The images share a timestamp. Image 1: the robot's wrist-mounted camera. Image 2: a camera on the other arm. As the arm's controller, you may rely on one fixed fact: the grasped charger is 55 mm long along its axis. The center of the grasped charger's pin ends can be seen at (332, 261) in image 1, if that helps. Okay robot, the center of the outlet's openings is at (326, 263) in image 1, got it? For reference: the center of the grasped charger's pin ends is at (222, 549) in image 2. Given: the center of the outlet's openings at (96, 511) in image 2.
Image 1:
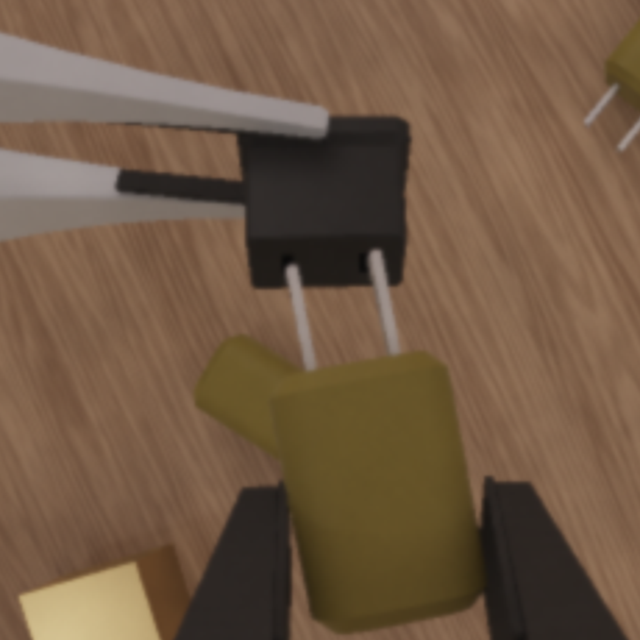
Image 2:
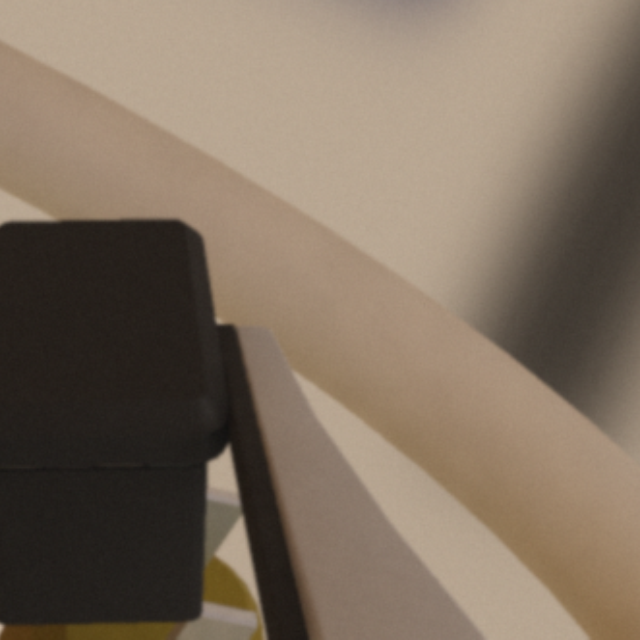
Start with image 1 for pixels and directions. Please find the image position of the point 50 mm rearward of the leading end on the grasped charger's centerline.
(394, 582)
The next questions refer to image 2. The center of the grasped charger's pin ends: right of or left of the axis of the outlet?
Right
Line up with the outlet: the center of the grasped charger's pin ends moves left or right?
Left
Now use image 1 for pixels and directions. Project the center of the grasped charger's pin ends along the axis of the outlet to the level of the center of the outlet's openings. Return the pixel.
(331, 226)
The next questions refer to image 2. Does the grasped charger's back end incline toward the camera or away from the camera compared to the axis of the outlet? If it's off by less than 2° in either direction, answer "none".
Away
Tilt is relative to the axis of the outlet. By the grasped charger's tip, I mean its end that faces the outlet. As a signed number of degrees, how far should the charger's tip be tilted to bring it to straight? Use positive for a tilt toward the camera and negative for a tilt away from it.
-9°
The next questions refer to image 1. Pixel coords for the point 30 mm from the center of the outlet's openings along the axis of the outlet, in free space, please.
(330, 435)
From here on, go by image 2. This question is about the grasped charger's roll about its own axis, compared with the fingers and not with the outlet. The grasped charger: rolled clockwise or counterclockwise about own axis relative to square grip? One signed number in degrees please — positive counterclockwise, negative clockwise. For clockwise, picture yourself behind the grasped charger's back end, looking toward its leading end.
-2
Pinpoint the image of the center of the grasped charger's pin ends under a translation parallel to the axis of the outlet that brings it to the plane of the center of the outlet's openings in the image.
(224, 502)
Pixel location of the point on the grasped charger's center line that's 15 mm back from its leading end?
(166, 630)
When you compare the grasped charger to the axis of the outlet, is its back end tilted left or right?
Left
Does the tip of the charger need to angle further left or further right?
Further left
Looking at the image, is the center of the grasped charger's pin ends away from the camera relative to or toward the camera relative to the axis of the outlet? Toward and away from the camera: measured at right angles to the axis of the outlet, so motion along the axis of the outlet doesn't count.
Away
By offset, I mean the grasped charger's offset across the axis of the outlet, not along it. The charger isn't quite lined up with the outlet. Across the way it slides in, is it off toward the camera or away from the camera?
away
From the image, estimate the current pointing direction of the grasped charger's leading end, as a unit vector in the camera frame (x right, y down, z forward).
[0.33, -0.76, -0.55]
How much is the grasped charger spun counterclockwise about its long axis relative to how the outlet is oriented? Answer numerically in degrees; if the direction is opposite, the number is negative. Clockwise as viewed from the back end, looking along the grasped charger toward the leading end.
0
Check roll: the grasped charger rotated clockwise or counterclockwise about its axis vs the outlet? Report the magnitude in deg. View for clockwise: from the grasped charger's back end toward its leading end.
0°
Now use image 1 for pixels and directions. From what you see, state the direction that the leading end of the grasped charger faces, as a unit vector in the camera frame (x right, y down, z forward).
[-0.19, -0.97, -0.12]
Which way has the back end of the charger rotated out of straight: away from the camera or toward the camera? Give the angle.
Away from the camera, 20°
